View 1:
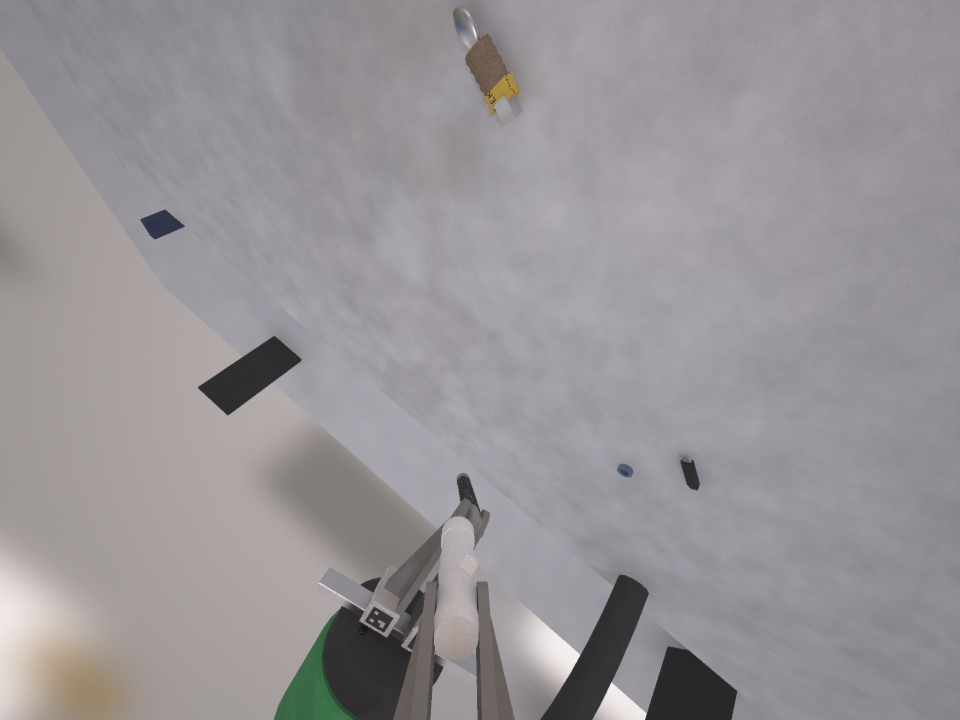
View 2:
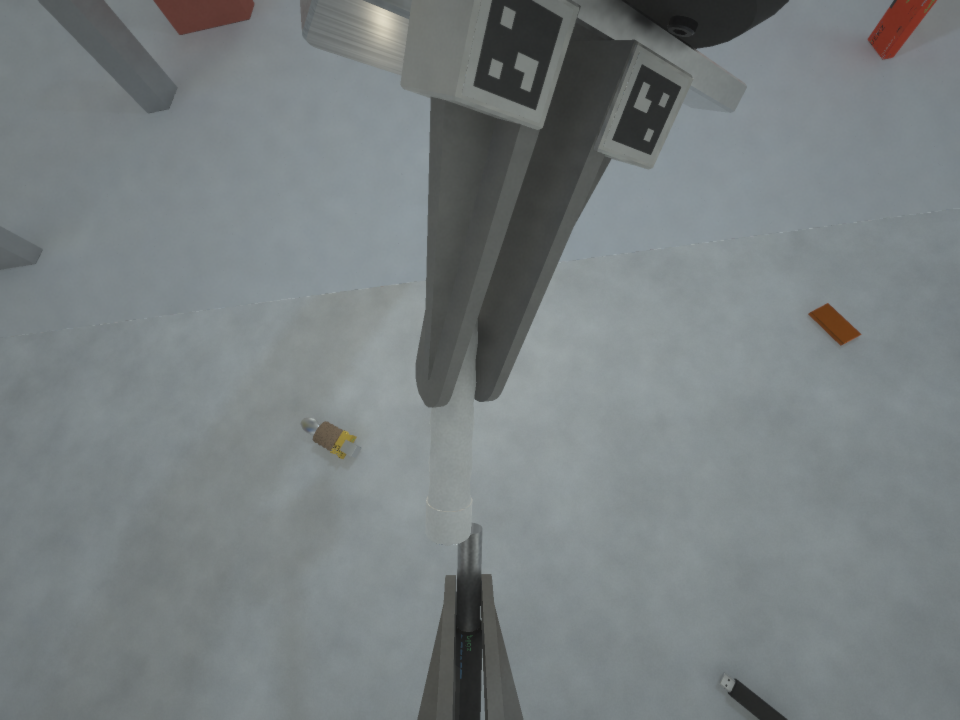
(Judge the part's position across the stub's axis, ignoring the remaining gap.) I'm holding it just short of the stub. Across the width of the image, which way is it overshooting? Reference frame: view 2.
To the left.

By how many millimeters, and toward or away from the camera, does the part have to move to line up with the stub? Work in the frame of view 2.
4 mm away from the camera.

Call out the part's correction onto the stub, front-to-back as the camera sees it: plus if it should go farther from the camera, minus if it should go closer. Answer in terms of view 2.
+4 mm

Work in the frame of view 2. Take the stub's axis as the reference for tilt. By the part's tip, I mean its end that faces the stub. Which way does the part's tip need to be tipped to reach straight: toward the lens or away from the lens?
Toward the lens, by 6°.
